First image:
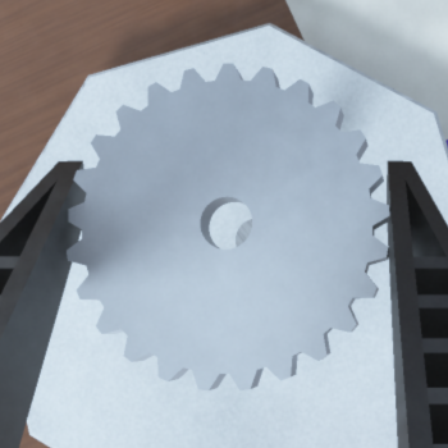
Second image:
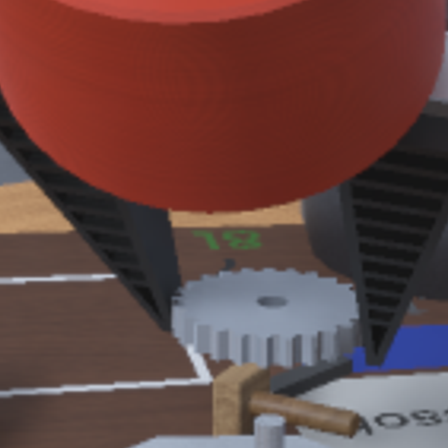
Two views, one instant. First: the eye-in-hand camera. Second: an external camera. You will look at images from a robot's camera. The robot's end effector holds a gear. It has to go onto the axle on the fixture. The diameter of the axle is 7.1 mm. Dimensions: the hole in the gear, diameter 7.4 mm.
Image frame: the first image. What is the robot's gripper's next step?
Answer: It's lined up and straight, so slide it straight on.
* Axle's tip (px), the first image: [256, 239]
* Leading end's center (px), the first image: [234, 227]
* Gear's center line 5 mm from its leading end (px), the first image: [228, 224]
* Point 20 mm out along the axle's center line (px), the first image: [238, 229]
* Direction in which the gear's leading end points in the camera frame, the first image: [0.06, 0.19, 0.98]
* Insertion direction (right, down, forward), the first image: [0.06, 0.19, 0.98]
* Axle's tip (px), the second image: [269, 420]
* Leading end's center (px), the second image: [271, 329]
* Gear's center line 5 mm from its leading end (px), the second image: [272, 310]
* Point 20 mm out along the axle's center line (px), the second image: [271, 344]
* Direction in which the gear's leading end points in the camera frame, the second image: [-0.10, 0.91, 0.41]
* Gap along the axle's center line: 23.8 mm
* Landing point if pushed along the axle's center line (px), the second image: [270, 420]
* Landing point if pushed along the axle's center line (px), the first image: [256, 239]
